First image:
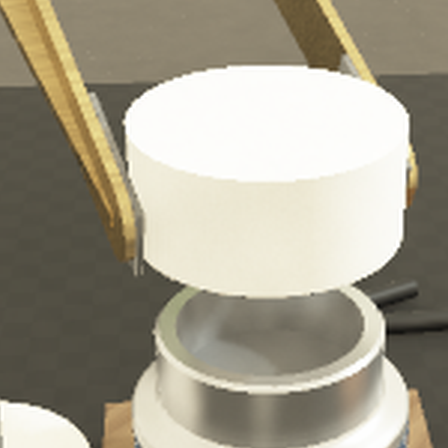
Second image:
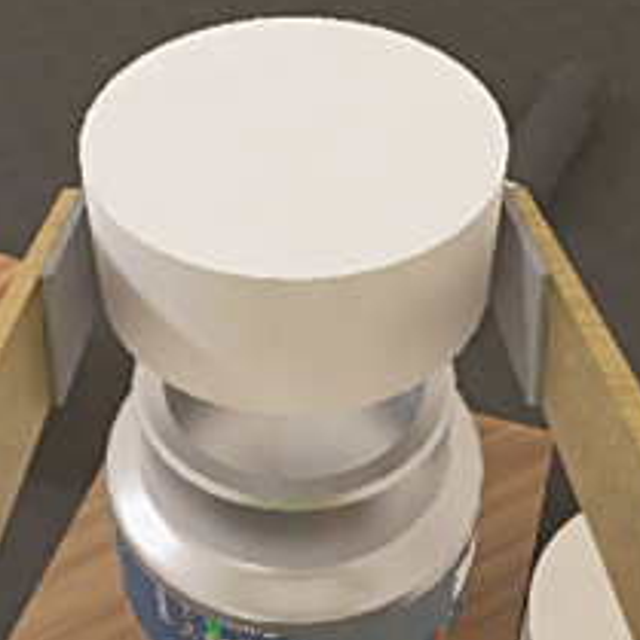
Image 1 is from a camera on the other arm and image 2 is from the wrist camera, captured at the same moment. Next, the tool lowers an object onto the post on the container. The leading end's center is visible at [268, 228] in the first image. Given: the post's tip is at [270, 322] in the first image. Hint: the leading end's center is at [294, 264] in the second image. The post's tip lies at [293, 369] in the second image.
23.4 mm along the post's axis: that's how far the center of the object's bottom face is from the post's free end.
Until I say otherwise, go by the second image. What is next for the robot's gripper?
It's lined up and straight, so guide it straight on.
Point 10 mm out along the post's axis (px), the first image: [269, 283]
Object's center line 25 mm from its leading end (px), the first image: [267, 118]
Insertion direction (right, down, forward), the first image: [-0.01, 0.81, 0.58]
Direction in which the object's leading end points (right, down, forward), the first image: [-0.01, 0.82, 0.58]
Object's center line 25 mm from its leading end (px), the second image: [293, 130]
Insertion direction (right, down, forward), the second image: [0.01, 0.78, 0.63]
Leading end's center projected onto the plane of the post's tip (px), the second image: [294, 370]
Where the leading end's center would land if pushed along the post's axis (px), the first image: [269, 322]
